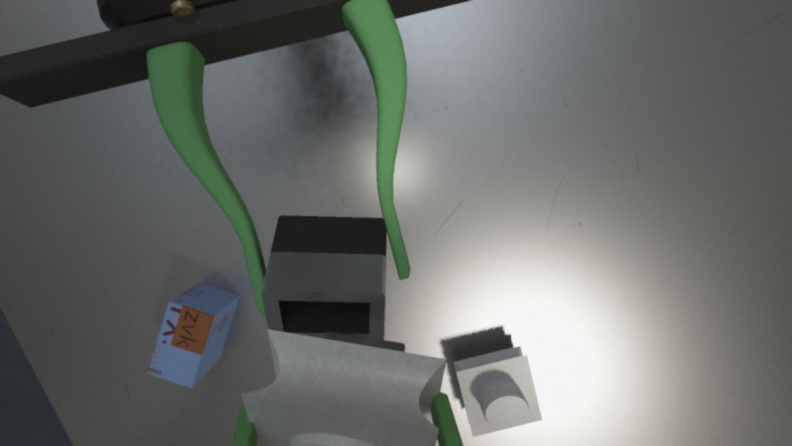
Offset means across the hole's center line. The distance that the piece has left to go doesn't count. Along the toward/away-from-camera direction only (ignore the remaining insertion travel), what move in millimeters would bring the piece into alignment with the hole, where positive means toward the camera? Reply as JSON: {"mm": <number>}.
{"mm": 2.5}
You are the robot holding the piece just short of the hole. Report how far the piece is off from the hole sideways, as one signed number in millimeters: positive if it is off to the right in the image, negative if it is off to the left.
+9.4 mm
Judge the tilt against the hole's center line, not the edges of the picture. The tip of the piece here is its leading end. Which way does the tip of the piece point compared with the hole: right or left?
Right
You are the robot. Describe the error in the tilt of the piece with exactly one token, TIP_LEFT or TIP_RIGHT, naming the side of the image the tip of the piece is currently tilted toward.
TIP_RIGHT
